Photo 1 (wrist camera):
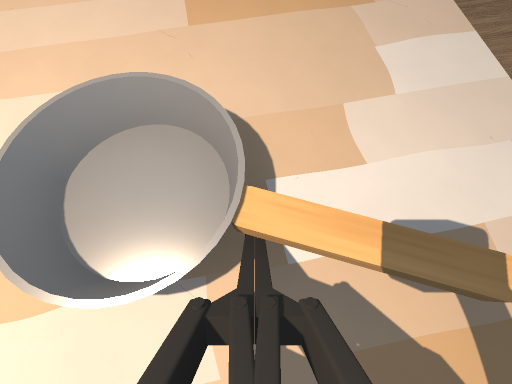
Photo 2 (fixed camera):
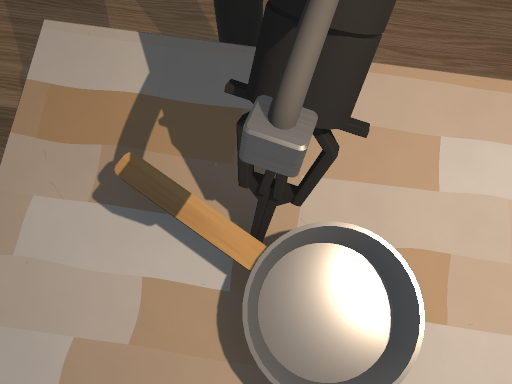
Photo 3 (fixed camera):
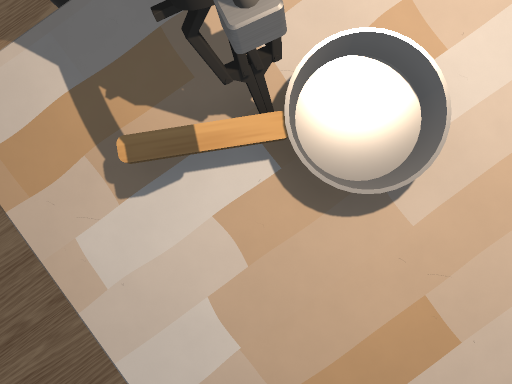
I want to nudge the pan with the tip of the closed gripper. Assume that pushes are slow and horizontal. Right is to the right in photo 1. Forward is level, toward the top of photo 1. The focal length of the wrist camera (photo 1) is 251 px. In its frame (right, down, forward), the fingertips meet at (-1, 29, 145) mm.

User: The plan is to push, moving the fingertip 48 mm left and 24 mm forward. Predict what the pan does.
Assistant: It slides along with almost no turn.

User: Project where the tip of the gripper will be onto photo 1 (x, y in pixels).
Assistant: (176, 202)

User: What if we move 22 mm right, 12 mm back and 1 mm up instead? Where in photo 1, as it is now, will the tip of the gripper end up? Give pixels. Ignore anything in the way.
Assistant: (293, 263)
